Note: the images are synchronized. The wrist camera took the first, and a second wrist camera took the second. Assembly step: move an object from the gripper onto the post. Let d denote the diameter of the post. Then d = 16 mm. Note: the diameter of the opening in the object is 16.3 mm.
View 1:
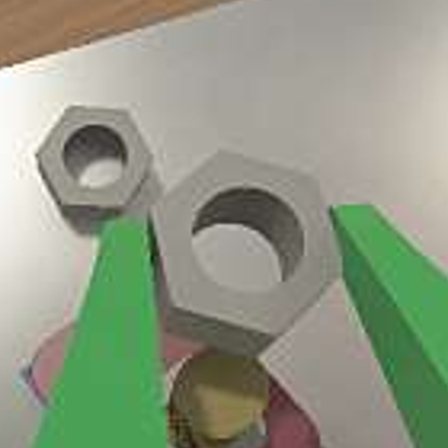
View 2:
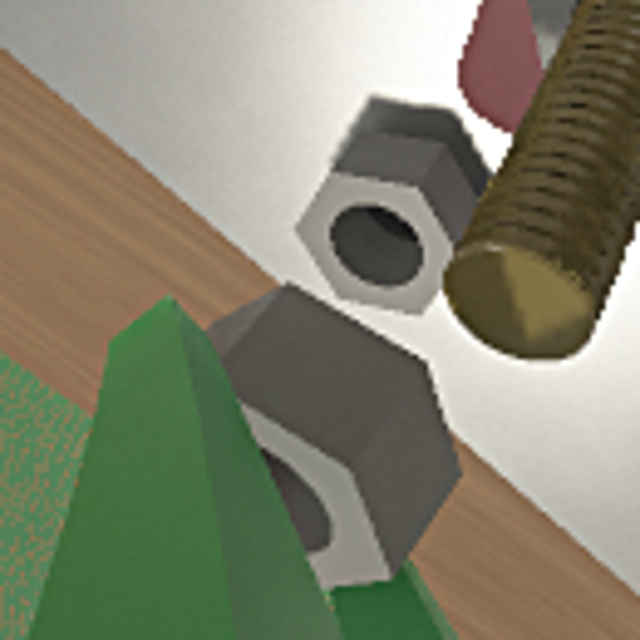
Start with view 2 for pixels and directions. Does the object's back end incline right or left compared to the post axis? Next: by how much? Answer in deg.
Left, 5°
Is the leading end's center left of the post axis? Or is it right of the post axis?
Left
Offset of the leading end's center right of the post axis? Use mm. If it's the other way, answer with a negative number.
-11
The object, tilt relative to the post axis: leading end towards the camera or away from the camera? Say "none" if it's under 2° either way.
none
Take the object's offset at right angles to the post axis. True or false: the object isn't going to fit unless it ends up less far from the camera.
True
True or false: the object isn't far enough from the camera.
False
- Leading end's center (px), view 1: (230, 271)
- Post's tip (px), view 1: (222, 389)
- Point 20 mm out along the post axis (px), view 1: (236, 367)
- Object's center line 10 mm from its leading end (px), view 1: (243, 247)
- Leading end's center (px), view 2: (336, 394)
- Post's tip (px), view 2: (515, 309)
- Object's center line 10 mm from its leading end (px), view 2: (280, 466)
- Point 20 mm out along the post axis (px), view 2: (430, 477)
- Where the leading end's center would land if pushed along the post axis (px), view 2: (376, 327)
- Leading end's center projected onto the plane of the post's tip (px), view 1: (224, 287)
